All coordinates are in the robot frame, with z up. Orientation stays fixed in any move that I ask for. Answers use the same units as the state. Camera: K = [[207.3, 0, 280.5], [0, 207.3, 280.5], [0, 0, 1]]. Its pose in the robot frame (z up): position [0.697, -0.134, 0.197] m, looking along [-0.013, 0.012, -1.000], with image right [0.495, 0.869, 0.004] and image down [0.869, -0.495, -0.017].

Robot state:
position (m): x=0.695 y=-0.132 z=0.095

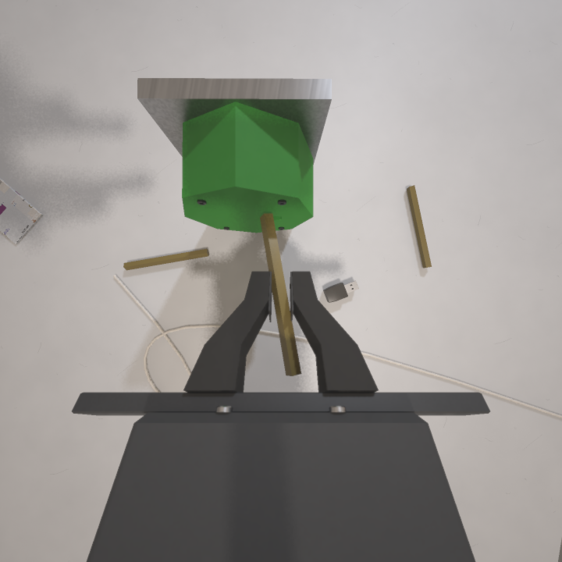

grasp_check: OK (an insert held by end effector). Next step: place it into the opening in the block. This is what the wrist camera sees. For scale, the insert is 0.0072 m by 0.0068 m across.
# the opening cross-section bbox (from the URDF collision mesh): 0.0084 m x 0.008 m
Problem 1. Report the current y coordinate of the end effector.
-0.132
